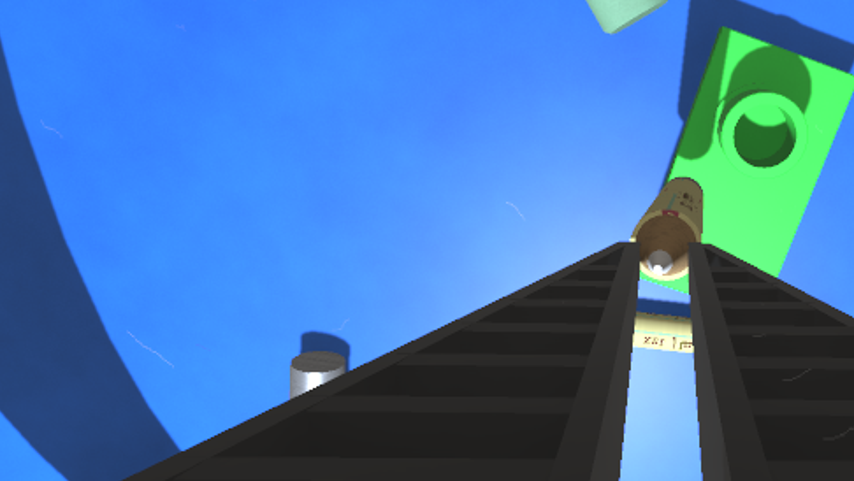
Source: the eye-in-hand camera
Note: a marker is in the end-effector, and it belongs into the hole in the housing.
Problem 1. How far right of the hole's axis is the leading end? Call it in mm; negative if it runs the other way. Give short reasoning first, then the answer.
Leading end at (682, 197), hole at (764, 136)
Gap along the axis ≈ 2.3 mm
Pushed straight in, it lands at (682, 195)
Its miss has a component of 81.5 px left
Scale that way ≈ 2.76 px/mm
Offset = 81.5 / 2.76 = 29.5 mm
Answer: -29.5

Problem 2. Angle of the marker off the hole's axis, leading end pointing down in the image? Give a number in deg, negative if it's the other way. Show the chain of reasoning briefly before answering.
Leading end at (682, 197)
50 mm back along its center line: (676, 213)
If it were straight, that would be at (686, 230)
The difference has a component of 16.6 px up in the image
At about 3.32 px/mm, that's 16.6 / 3.32 = 5.0 mm
Its tail end leans asin(5.0 / 50) = 6° that way, so its leading end points down in the image
Answer: 6

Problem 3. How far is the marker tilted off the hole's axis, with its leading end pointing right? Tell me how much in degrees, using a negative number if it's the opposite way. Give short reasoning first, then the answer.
Leading end at (682, 197)
50 mm back along its center line: (676, 213)
If it were straight, that would be at (686, 230)
The difference has a component of 9.3 px left
At about 3.41 px/mm, that's 9.3 / 3.41 = 2.7 mm
Its tail end leans asin(2.7 / 50) = 3° that way, so its leading end points right
Answer: 3

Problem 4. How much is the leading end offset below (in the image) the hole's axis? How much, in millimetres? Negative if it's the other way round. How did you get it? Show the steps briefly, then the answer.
Leading end at (682, 197), hole at (764, 136)
Gap along the axis ≈ 2.3 mm
Pushed straight in, it lands at (682, 195)
Its miss has a component of 59.2 px down in the image
Scale that way ≈ 2.74 px/mm
Offset = 59.2 / 2.74 = 21.6 mm
Answer: 21.6

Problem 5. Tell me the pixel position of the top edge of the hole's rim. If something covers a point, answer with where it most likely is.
(765, 104)

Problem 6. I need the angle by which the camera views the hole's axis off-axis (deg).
10

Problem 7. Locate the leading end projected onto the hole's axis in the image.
(765, 137)
